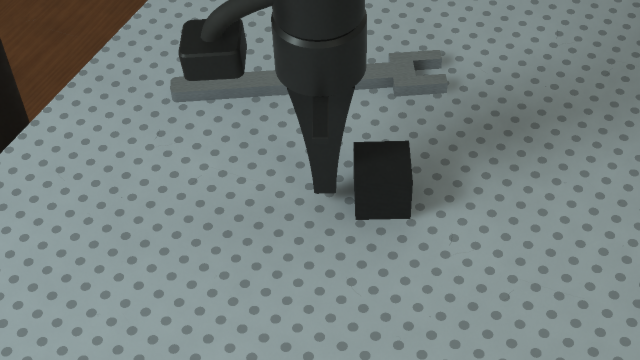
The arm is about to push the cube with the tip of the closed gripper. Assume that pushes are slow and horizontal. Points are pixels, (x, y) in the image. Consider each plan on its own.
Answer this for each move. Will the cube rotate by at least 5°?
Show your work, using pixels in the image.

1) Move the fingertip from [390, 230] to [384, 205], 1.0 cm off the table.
Center of mass: [382, 180]
Looking along the push, its line passes 0.1 cm left of the center of mass.
That leaves almost no lever to turn it.
Answer: No

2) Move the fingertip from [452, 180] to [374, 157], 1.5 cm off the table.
Center of mass: [382, 180]
Looking along the push, its line passes 2.6 cm right of the center of mass.
Pushing on the right turns it counterclockwise.
Answer: Yes

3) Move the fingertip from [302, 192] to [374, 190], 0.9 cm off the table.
Center of mass: [382, 180]
The line of the push goes through the center of mass.
That leaves almost no lever to turn it.
Answer: No

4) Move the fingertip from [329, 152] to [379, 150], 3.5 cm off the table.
Center of mass: [382, 180]
Looking along the push, its line passes 1.8 cm left of the center of mass.
Pushing on the left turns it clockwise.
Answer: Yes

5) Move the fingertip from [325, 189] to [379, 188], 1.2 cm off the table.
Center of mass: [382, 180]
The line of the push goes through the center of mass.
That leaves almost no lever to turn it.
Answer: No

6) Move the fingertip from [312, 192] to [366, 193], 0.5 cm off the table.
Center of mass: [382, 180]
Looking along the push, its line passes 0.1 cm left of the center of mass.
That leaves almost no lever to turn it.
Answer: No
